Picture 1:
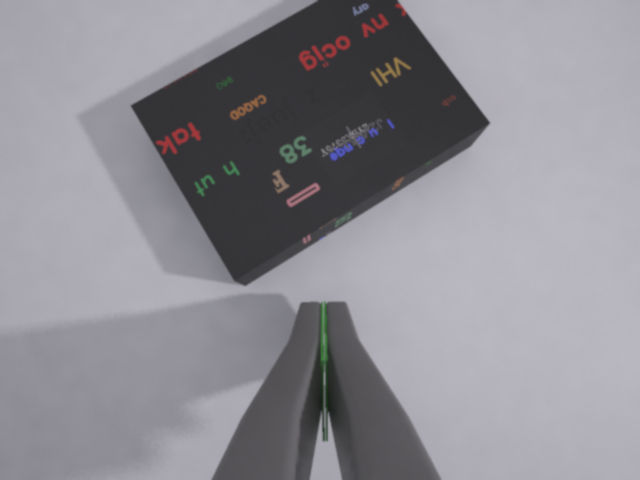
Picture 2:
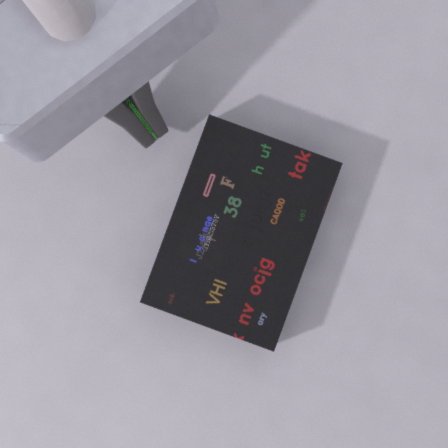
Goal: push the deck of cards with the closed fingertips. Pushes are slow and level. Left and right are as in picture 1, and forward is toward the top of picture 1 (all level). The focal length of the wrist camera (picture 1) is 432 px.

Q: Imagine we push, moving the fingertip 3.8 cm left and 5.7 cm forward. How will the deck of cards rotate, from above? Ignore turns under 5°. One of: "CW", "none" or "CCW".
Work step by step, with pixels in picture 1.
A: The push goes from (323, 335) to (209, 160).
In picture 1, it goes mostly up.
The center of mass is at (309, 127).
The push's line passes left of the center of mass.
Pushing up, left of the center of mass, turns it clockwise.
Answer: CW

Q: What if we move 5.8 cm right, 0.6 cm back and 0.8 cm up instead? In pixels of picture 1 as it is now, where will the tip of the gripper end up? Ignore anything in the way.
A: (525, 357)

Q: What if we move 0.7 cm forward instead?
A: (323, 313)

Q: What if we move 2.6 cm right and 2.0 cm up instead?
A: (424, 338)

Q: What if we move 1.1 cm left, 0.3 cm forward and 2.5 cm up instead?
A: (280, 328)
